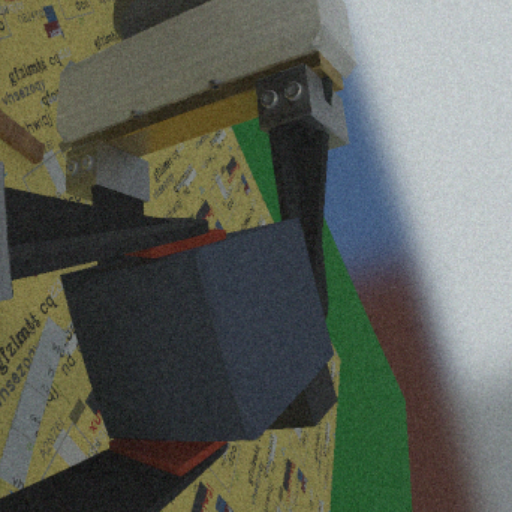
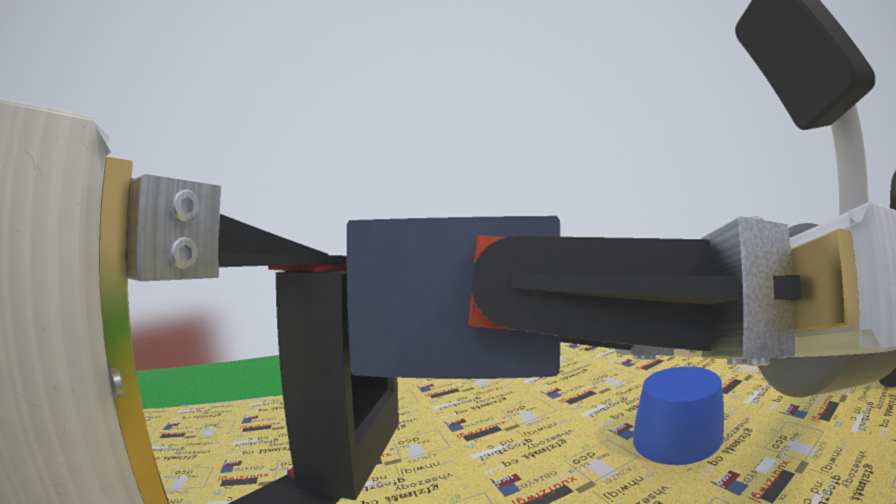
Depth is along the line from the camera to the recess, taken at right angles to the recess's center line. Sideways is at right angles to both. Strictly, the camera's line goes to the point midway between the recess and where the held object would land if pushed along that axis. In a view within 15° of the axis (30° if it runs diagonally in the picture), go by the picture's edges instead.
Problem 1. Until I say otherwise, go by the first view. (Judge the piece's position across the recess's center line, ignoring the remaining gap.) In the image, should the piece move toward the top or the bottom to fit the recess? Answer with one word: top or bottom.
bottom

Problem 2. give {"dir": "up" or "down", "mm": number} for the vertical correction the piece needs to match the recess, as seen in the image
{"dir": "down", "mm": 5.6}

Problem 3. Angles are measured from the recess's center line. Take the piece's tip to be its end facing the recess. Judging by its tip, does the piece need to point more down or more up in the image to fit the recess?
down

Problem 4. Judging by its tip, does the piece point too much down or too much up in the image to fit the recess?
up

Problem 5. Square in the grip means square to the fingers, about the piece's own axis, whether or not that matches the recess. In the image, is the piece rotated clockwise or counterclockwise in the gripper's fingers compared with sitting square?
counterclockwise

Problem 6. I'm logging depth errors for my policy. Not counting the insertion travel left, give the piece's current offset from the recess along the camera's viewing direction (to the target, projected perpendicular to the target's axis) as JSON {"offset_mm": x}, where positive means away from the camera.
{"offset_mm": -23.5}

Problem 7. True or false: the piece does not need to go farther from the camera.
False

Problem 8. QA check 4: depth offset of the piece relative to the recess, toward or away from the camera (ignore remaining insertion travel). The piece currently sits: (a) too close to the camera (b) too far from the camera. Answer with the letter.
a
